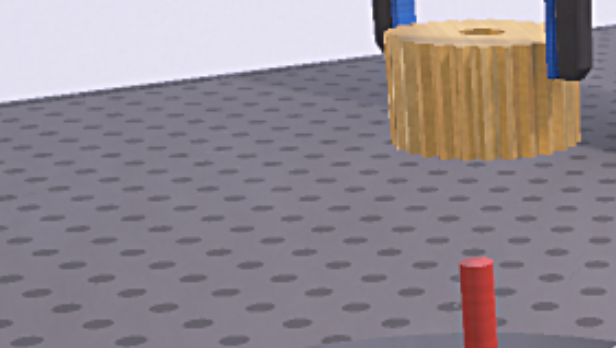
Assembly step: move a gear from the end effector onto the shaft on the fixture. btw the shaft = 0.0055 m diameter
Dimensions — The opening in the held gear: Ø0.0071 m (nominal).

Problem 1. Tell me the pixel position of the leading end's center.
(486, 139)
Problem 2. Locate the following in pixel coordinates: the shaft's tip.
(476, 261)
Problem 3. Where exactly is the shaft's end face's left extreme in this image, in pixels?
(459, 262)
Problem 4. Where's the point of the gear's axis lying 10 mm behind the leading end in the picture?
(483, 77)
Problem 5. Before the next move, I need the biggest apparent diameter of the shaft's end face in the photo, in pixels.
34
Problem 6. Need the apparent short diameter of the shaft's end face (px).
10
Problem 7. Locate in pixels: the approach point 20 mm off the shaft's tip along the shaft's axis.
(469, 142)
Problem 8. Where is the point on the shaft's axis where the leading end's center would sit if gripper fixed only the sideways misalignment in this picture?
(469, 139)
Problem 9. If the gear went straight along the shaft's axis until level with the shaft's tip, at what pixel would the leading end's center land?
(493, 261)
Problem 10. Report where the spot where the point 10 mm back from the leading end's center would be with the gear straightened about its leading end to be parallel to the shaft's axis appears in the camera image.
(483, 77)
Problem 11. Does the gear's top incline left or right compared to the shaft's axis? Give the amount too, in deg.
0°
